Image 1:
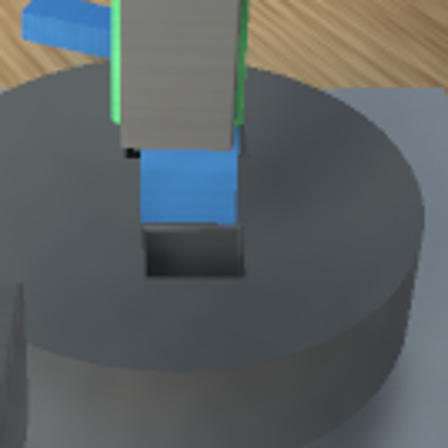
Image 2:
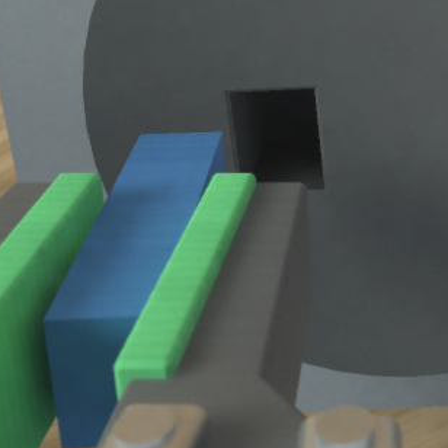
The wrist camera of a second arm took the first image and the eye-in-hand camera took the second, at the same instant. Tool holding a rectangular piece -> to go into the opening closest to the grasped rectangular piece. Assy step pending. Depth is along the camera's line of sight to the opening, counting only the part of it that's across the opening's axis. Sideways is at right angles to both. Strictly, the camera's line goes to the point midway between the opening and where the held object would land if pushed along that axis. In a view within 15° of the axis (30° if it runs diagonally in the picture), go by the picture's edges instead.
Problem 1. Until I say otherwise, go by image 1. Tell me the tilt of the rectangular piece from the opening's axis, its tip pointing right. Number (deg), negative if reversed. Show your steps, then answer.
Tip at (187, 203)
10 mm back along its center line: (188, 149)
If it were straight, that would be at (188, 152)
The difference has a component of 0.3 px left
At about 6.34 px/mm, that's 0.3 / 6.34 = 0.0 mm
Its tail end leans asin(0.0 / 10) = 0° that way
Answer: 0
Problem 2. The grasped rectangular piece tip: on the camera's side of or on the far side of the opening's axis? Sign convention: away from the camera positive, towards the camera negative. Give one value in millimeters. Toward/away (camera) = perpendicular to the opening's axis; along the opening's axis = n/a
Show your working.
Image 1: tip at (187, 203), opening at (194, 250)
Image 2: tip at (186, 182), opening at (277, 143)
Let g be the gap along the axis, d the offset away from image 1's camera, and s the offset to the right in image 1
s ≈ -1.5 mm
In image 1 it looks 7.5 mm out along the axis: 0.77 g + 0.64 d = 7.5
In image 2 it looks -9.5 mm across the axis (right is positive): 0.92 d + 0.39 s = -9.5
Solving: g = 17.8 mm, d = -9.7 mm
Answer: -9.7
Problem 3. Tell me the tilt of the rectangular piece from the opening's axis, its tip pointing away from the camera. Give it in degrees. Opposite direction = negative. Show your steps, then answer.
If it were straight, the rectangular piece would be seen about 52° from end-on
It's seen about 57° from end-on
Its tail end leans 57 - 52 = 5° away from the camera, so its tip points towards the camera
Answer: -5
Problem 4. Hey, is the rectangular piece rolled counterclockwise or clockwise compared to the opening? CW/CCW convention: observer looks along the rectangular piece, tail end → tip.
clockwise
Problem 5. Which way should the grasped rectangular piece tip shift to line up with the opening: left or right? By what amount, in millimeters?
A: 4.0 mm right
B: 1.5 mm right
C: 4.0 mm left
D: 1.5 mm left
B
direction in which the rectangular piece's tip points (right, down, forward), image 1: [-0.02, 0.87, 0.49]
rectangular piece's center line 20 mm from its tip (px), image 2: (159, 253)
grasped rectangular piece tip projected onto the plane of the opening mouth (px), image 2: (214, 132)
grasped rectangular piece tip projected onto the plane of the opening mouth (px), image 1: (184, 287)
